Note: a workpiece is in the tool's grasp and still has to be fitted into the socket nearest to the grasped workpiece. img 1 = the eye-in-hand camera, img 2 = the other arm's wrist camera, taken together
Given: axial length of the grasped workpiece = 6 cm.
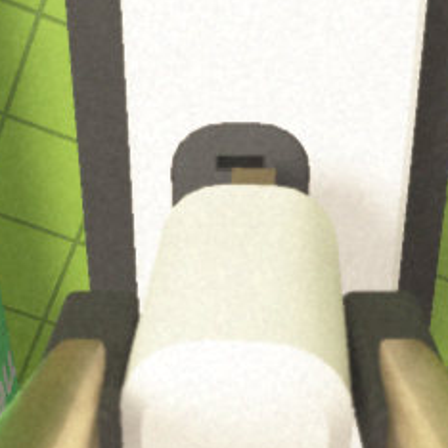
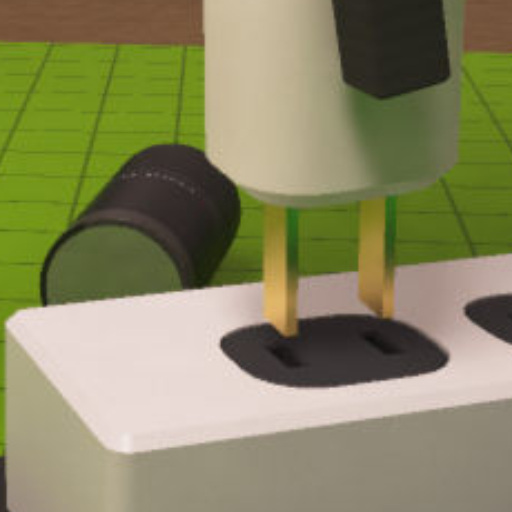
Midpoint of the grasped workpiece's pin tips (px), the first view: [253, 210]
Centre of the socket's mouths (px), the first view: [240, 200]
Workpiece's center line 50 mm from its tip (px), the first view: [238, 411]
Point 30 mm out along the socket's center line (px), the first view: [241, 311]
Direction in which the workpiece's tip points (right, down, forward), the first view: [0.05, -0.46, 0.89]
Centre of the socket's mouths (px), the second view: [334, 349]
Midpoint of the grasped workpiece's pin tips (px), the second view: [328, 319]
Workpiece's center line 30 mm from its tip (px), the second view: [331, 80]
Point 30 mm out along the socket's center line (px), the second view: [345, 105]
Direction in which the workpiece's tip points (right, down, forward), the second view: [0.03, 0.94, 0.34]
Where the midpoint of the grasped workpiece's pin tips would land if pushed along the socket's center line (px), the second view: [327, 342]
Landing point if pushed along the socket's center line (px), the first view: [253, 200]
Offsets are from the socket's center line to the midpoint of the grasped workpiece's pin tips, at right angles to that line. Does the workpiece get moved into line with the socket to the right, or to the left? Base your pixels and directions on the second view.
right
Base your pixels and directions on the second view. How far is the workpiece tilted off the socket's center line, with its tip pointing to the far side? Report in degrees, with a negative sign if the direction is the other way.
4.2
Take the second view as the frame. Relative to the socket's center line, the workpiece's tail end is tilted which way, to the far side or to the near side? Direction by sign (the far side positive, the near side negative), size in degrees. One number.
-4.2
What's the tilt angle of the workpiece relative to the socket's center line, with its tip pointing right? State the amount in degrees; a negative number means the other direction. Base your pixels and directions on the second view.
1.7
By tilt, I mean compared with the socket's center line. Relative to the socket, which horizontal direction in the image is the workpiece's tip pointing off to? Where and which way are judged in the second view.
Right
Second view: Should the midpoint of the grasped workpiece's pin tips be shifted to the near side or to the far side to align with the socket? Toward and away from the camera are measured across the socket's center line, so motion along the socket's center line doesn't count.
Near side
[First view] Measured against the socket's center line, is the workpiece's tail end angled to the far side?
No
